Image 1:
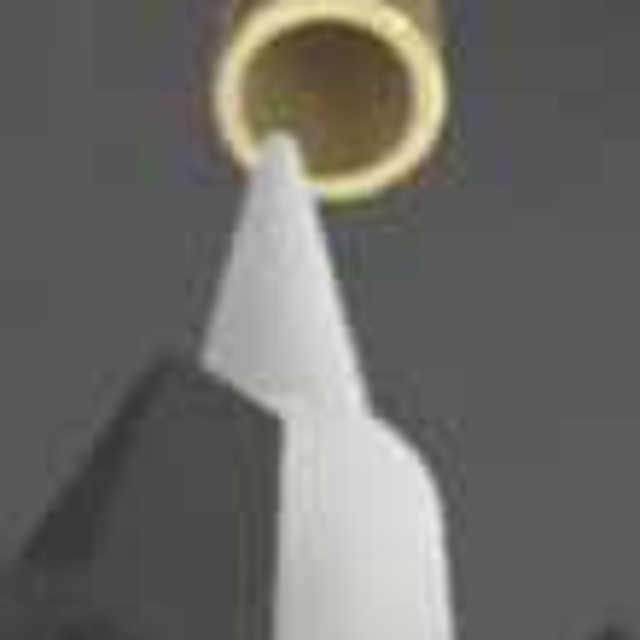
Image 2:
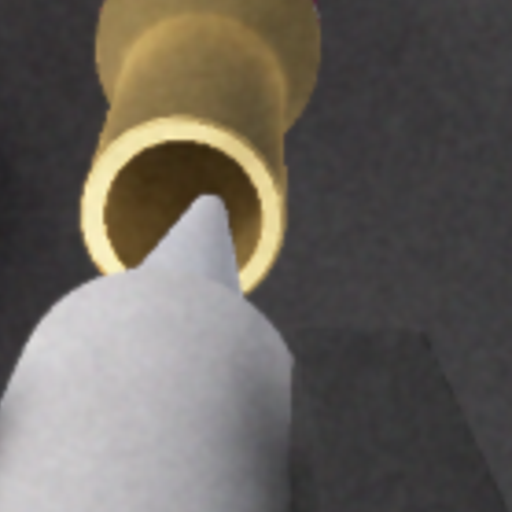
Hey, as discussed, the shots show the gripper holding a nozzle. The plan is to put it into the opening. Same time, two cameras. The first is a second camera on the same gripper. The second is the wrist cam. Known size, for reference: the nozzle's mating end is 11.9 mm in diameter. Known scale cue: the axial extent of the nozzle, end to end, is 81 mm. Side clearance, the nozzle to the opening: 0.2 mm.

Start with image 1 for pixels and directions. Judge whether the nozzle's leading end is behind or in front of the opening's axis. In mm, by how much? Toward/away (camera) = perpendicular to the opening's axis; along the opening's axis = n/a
behind, 1 mm

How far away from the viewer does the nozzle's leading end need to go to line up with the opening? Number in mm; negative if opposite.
-1

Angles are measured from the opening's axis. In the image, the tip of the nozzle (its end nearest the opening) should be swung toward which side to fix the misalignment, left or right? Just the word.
right

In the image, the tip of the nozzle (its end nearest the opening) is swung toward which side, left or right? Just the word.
left

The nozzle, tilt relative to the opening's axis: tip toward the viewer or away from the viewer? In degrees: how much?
toward, 1 degree

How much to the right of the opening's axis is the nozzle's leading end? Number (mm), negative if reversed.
-3
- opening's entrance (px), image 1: (327, 99)
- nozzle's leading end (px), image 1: (278, 150)
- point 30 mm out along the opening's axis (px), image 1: (319, 329)
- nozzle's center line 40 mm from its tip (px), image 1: (278, 524)
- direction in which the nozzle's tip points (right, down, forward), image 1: [0.02, -0.38, 0.93]
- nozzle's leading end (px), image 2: (209, 210)
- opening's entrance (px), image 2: (182, 217)
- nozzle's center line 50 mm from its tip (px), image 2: (140, 478)
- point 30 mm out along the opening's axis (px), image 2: (163, 352)
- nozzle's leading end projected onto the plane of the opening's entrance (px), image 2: (211, 187)
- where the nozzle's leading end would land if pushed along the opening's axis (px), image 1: (281, 109)

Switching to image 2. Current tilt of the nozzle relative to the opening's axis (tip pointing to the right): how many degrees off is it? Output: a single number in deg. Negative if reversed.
2

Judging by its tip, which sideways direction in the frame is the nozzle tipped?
Right
